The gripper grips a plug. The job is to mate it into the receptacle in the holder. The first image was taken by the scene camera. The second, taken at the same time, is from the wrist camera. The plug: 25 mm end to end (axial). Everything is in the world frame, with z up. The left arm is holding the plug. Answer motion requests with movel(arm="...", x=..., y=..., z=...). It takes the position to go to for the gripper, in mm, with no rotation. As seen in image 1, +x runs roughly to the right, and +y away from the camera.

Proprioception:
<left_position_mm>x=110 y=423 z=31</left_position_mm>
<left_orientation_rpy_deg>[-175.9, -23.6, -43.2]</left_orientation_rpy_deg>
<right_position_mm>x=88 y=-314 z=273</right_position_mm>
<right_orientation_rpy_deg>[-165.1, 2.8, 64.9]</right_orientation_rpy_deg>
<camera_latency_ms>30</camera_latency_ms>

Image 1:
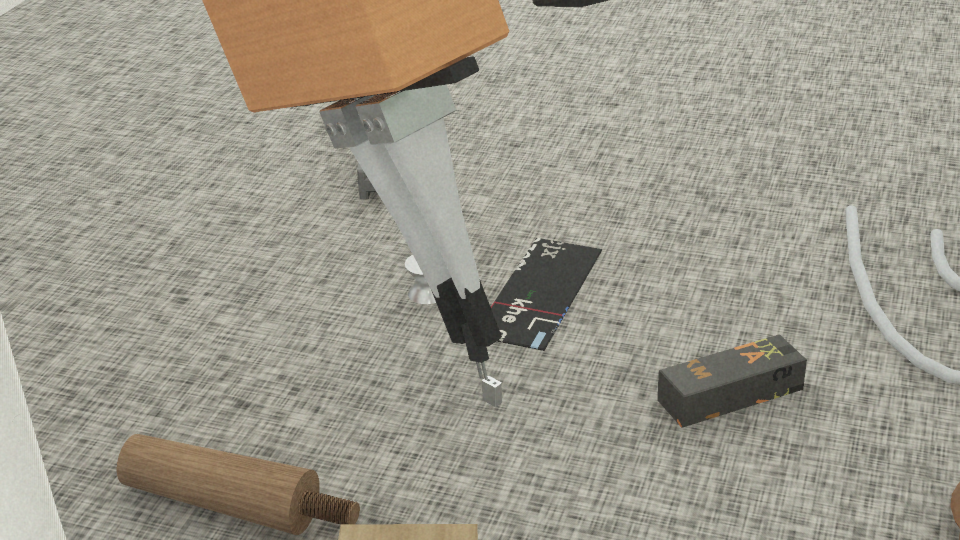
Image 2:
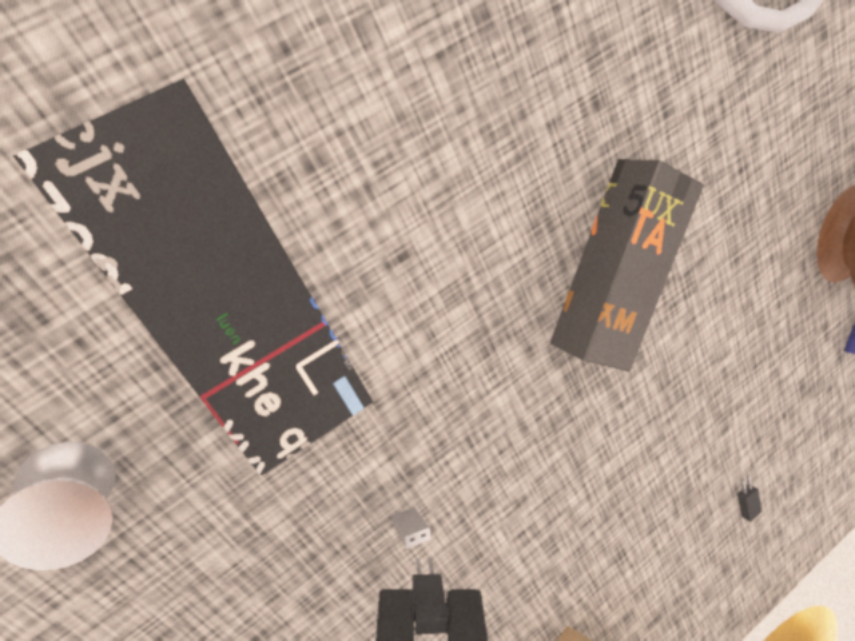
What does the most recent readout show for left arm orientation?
[-175.9, -23.6, -43.2]
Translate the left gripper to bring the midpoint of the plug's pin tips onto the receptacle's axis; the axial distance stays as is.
movel(arm="left", x=113, y=426, z=31)
